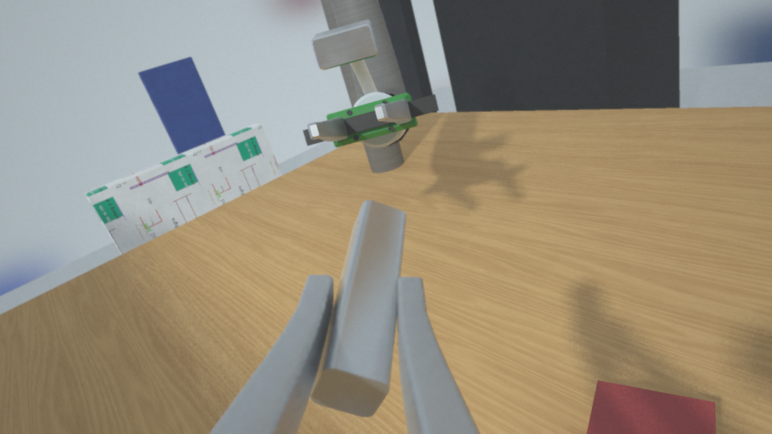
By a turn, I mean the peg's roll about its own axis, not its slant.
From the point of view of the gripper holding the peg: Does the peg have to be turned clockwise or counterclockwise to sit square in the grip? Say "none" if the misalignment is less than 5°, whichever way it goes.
counterclockwise
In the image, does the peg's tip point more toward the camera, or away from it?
away
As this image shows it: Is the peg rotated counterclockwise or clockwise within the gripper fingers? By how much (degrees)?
clockwise, 19°
